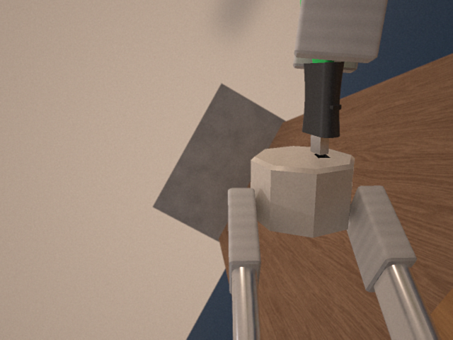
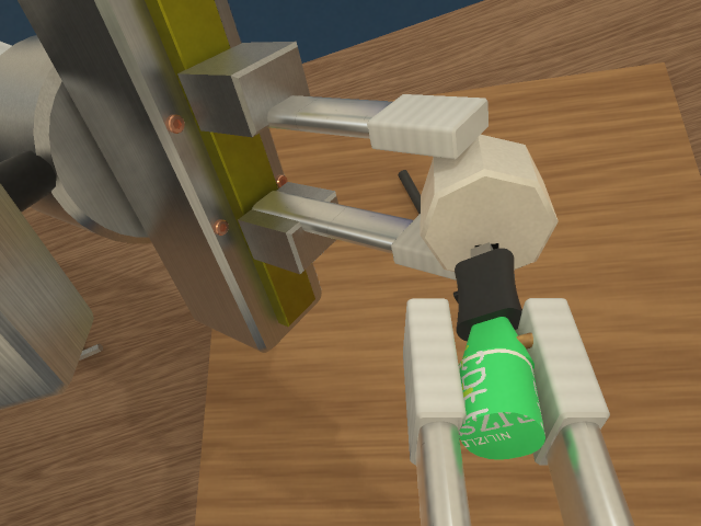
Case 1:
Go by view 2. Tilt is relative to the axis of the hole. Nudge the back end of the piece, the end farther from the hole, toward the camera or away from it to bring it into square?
Away from it
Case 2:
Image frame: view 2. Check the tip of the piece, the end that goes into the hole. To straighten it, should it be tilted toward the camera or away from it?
Toward the camera
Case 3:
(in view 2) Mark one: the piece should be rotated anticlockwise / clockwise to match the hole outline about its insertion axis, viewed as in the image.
clockwise
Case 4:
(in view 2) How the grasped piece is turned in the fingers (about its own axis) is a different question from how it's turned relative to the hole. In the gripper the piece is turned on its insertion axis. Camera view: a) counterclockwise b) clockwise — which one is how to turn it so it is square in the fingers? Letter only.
b
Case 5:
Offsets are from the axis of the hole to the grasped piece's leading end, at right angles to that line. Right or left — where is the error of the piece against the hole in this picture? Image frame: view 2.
Left
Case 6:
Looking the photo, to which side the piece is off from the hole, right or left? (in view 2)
Left
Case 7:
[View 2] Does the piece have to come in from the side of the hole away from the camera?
No
